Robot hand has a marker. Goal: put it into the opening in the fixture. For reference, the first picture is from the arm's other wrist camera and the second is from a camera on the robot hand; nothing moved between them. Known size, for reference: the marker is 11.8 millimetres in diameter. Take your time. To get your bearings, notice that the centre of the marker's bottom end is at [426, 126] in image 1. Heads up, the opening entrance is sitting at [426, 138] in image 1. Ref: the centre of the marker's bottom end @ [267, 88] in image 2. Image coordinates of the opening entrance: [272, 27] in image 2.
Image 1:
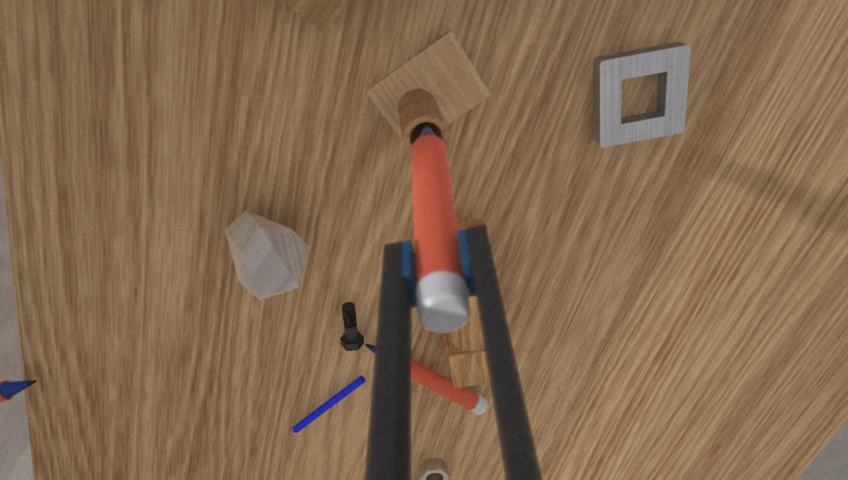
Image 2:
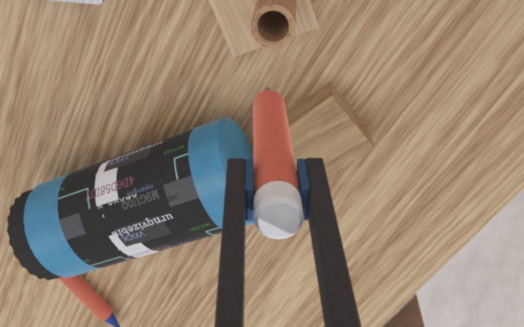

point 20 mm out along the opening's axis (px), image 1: [431, 155]
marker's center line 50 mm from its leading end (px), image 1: [433, 201]
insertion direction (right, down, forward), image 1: [-0.09, -0.49, 0.87]
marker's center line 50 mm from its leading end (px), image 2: [271, 138]
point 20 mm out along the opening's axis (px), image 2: [270, 43]
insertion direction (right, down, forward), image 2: [0.06, -0.54, 0.84]
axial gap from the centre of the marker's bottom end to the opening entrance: 30.5 mm
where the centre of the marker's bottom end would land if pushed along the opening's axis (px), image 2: [271, 60]
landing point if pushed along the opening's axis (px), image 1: [419, 103]

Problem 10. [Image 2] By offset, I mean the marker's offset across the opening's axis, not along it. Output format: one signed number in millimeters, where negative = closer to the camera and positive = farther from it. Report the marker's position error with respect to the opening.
15.6

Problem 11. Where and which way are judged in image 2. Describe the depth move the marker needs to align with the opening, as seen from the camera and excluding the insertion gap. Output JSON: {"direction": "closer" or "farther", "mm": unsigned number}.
{"direction": "closer", "mm": 15.6}

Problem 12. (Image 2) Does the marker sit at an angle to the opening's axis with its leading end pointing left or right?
left

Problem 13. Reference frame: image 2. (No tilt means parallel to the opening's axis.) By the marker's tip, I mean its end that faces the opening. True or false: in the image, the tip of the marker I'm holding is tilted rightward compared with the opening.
False

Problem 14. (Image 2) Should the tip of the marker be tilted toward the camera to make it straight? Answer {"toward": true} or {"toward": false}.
{"toward": true}

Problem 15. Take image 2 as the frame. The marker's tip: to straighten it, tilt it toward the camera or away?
Toward, by 6.8°.
